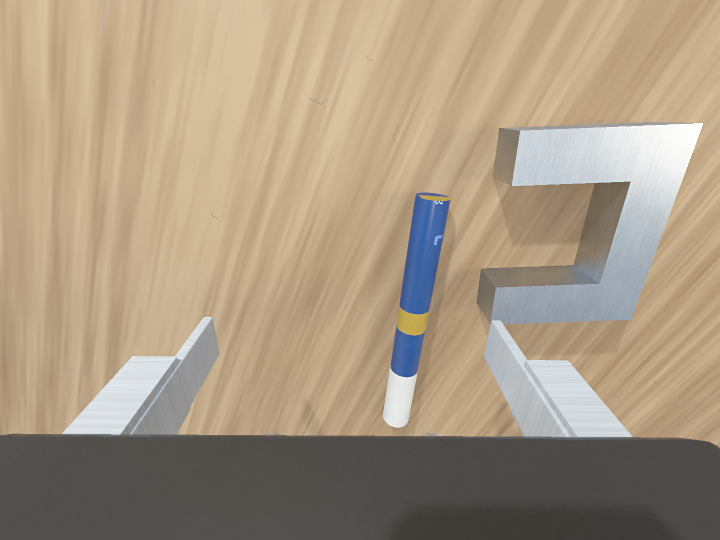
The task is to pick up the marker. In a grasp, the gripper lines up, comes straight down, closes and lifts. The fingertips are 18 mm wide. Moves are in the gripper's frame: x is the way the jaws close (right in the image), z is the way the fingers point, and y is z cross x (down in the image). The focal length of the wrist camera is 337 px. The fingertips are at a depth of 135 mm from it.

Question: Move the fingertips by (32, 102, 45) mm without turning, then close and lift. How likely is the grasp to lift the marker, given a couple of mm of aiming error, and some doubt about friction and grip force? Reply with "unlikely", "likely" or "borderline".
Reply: borderline
